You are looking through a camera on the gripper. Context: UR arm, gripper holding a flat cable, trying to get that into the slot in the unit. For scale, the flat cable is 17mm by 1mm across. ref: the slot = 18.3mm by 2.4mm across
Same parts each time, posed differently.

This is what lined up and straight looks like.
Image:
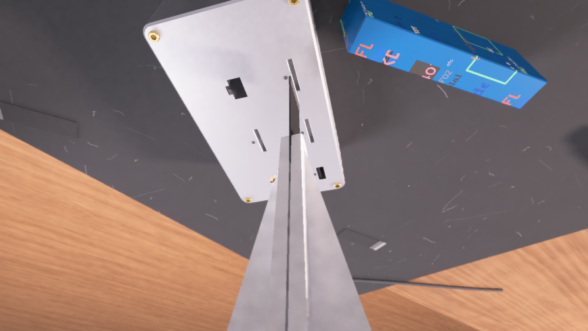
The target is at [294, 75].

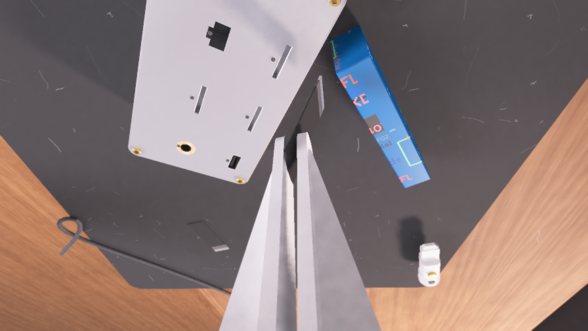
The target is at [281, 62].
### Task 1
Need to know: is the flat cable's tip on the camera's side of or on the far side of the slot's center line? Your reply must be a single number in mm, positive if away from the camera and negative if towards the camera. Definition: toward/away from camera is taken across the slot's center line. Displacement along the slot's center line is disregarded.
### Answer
11.5

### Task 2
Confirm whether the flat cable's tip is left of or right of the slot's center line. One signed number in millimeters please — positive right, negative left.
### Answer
19.0

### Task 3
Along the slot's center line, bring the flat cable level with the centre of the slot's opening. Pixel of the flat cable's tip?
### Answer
[320, 81]

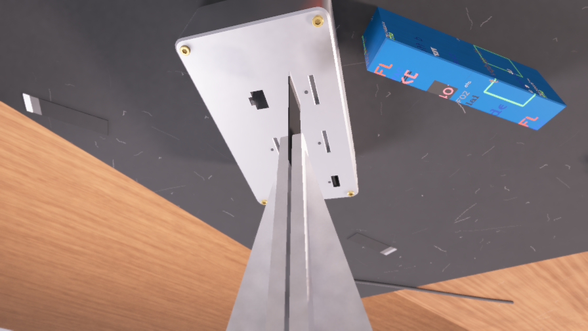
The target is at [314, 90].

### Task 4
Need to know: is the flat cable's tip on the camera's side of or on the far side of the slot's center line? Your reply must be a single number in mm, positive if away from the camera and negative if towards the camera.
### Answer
-9.0

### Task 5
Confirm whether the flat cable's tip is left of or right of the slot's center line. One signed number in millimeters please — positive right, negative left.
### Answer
-10.2

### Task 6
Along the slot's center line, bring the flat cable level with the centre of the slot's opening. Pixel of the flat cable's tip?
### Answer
[295, 74]

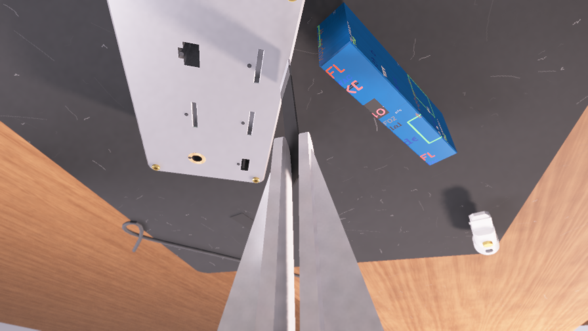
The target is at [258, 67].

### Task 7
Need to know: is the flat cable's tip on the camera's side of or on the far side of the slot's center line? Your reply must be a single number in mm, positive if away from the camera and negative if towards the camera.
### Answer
0.5

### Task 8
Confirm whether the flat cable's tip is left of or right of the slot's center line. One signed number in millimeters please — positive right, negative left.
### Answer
12.4

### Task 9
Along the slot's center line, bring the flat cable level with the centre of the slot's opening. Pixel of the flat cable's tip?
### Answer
[284, 71]

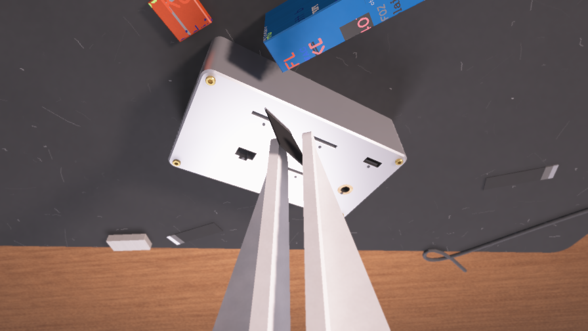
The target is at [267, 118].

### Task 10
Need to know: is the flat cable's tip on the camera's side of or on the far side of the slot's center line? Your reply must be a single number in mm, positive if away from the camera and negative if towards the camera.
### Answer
-10.1

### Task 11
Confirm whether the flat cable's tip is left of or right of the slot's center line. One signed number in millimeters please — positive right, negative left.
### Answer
5.2

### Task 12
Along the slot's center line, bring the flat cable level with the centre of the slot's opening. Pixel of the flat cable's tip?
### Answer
[276, 104]

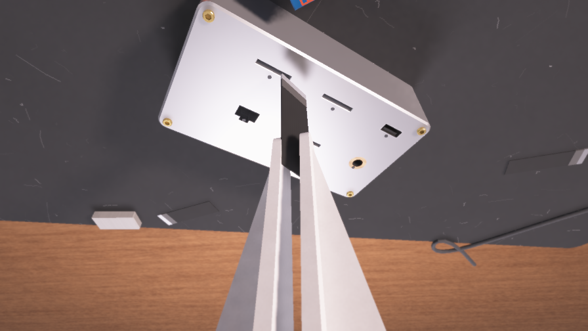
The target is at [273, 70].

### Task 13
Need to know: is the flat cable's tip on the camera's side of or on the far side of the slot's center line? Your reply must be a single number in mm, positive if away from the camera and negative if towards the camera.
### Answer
5.0

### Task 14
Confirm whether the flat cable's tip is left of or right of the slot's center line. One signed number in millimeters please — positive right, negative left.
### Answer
9.8

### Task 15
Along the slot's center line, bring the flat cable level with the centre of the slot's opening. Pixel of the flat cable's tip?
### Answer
[293, 80]

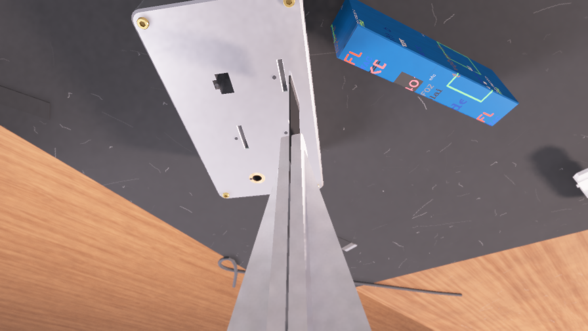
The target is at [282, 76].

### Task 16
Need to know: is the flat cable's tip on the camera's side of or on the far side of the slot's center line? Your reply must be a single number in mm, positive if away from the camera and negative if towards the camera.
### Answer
-1.3

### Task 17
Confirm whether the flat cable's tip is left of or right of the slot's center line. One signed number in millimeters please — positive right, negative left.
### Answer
5.7

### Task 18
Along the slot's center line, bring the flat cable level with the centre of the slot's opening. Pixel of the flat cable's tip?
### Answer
[293, 73]

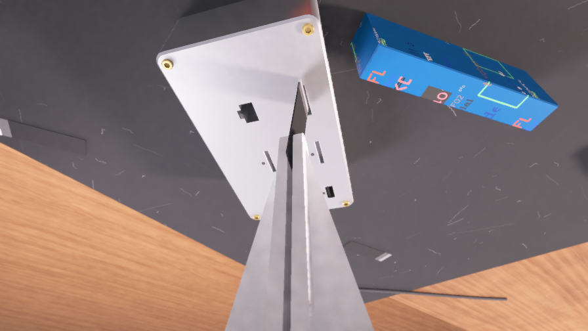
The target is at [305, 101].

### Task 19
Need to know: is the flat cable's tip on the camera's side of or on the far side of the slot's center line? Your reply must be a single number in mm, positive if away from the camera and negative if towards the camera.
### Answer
-5.1

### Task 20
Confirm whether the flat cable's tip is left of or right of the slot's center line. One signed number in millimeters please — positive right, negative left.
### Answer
-0.9

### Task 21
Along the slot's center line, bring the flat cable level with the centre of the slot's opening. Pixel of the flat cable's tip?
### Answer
[303, 92]
